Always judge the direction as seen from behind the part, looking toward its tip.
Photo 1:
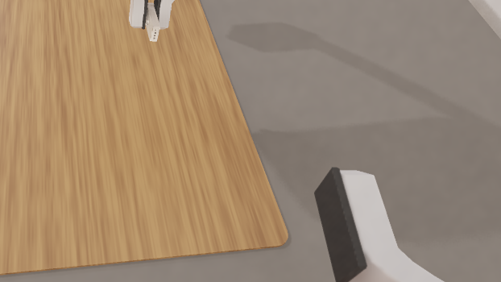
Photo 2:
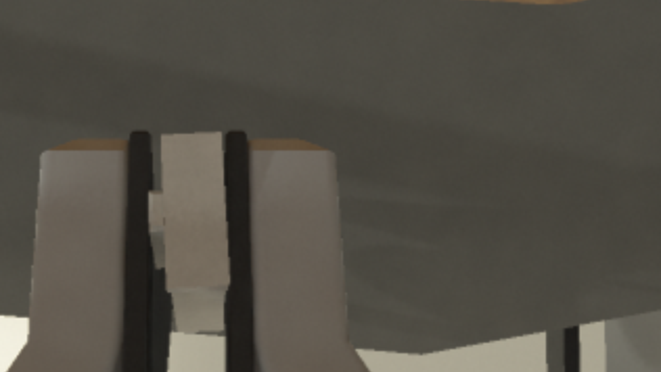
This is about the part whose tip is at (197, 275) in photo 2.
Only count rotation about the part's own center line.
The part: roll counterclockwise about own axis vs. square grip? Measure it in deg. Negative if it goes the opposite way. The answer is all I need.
3
